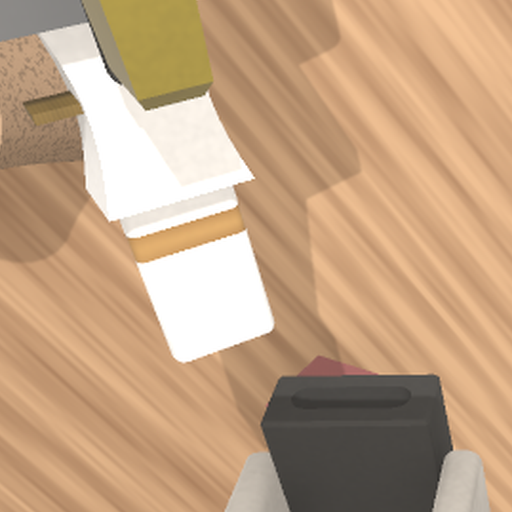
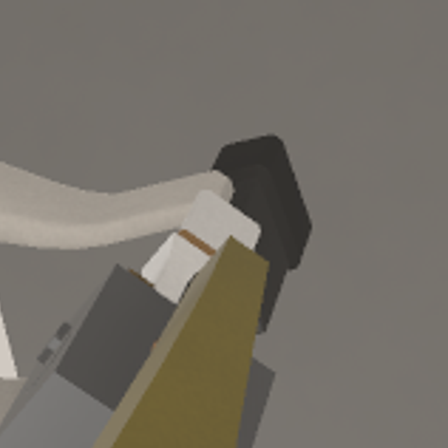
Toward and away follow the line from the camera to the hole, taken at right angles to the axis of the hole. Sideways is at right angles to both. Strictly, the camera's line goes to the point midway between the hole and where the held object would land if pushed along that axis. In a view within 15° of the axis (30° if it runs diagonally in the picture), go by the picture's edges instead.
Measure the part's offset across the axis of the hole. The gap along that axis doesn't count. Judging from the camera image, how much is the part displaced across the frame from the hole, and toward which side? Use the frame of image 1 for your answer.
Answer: 9.7 mm toward the left

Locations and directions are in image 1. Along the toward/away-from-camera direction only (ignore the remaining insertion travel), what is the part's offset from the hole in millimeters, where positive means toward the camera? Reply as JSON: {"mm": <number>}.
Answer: {"mm": -10.7}

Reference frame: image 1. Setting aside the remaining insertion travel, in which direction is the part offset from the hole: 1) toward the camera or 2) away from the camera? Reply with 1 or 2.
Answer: 2

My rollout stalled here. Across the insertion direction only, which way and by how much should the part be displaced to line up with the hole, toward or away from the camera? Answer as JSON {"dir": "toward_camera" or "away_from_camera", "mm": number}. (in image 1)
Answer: {"dir": "toward_camera", "mm": 10.7}

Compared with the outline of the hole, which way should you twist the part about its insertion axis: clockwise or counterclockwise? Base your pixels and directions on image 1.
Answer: Twist it clockwise.

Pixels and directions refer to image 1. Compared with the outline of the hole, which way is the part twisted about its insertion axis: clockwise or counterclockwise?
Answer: It's twisted counterclockwise.
